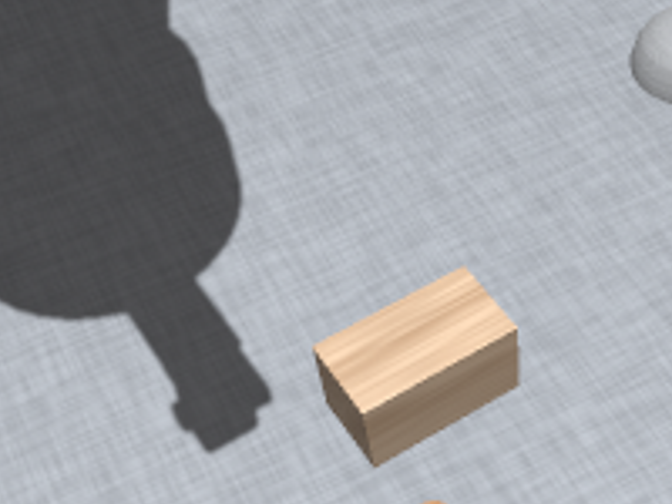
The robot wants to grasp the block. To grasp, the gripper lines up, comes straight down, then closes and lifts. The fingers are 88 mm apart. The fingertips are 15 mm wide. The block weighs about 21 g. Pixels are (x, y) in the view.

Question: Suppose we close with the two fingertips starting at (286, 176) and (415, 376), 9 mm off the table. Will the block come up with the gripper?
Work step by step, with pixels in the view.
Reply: Way in: a finger hits the block at (383, 354).
Answer: No.
